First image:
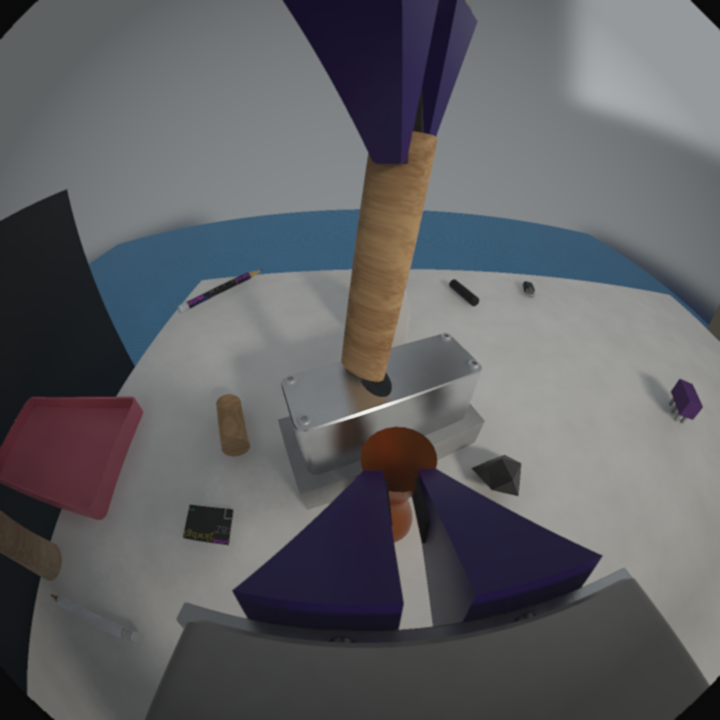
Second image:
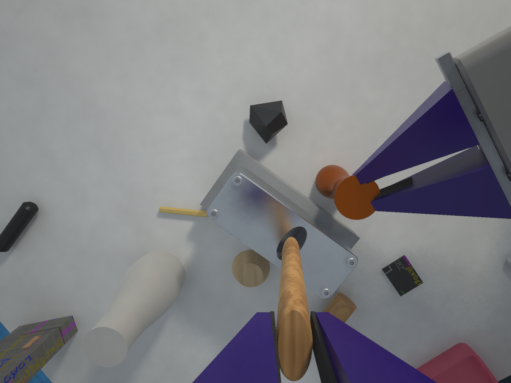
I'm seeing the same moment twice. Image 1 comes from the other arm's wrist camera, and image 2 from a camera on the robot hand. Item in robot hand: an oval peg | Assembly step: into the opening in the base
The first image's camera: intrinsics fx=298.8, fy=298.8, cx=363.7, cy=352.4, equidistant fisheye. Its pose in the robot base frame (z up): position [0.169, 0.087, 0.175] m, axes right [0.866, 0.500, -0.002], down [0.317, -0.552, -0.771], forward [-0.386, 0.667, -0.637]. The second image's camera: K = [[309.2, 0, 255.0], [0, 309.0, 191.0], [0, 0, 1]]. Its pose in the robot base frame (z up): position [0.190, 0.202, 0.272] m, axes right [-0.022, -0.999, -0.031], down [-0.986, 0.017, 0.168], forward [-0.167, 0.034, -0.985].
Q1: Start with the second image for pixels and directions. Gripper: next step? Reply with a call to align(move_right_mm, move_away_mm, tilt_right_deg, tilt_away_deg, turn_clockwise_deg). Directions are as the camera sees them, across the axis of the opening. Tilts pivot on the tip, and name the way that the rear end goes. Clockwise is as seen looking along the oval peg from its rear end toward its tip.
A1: align(2.1, -7.3, 3, 7, 36)
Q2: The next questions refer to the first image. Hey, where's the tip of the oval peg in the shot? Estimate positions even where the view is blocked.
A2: (361, 370)
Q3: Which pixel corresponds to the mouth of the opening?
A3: (374, 377)
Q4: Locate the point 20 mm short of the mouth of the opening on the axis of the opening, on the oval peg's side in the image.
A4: (374, 347)
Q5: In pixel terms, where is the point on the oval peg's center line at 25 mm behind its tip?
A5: (368, 331)
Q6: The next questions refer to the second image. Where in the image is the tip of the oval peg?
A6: (291, 254)
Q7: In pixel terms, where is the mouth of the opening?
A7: (291, 243)
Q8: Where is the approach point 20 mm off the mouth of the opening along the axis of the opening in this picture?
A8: (294, 254)
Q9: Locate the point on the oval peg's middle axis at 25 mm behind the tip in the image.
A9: (291, 265)
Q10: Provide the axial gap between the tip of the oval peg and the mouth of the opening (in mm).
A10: 1.5 mm
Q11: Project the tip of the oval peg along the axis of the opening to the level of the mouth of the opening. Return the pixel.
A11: (290, 254)
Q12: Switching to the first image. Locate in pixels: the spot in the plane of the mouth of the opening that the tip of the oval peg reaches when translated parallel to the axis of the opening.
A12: (361, 372)
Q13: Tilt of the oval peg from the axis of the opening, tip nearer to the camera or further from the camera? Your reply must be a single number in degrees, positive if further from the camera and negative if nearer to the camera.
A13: 0
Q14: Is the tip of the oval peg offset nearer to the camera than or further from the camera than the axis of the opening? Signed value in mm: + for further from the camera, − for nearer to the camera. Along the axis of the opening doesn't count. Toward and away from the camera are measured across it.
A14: 4.1
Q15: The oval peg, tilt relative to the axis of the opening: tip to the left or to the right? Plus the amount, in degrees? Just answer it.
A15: Left, 8°
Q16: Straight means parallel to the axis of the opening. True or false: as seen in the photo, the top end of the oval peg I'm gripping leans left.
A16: False
